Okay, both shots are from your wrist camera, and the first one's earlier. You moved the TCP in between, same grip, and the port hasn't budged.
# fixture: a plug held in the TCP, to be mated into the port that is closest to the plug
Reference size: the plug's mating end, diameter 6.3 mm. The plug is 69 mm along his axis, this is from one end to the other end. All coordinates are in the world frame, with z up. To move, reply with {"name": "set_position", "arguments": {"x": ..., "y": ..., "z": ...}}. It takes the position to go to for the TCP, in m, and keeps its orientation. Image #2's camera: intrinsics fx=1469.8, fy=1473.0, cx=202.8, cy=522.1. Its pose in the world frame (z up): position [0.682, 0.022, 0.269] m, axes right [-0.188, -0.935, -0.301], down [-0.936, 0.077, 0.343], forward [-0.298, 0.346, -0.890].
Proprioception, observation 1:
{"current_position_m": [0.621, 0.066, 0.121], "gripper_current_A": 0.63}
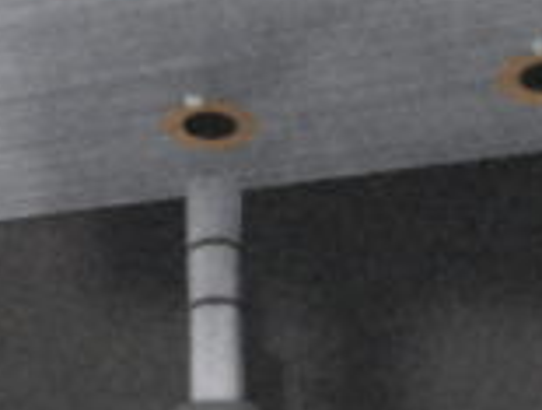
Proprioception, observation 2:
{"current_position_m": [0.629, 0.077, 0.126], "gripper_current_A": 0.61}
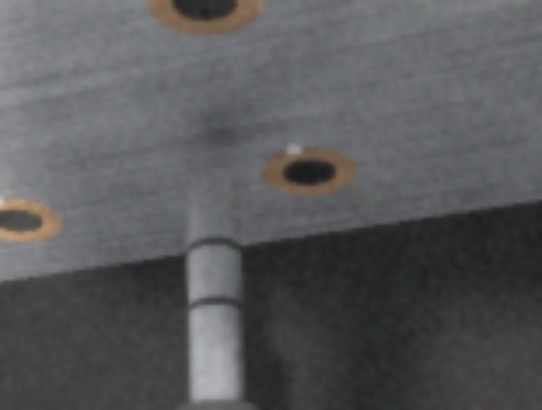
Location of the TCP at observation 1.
[0.621, 0.066, 0.121]
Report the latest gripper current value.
0.61 A
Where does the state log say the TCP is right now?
[0.629, 0.077, 0.126]
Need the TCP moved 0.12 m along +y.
{"name": "set_position", "arguments": {"x": 0.629, "y": 0.197, "z": 0.126}}
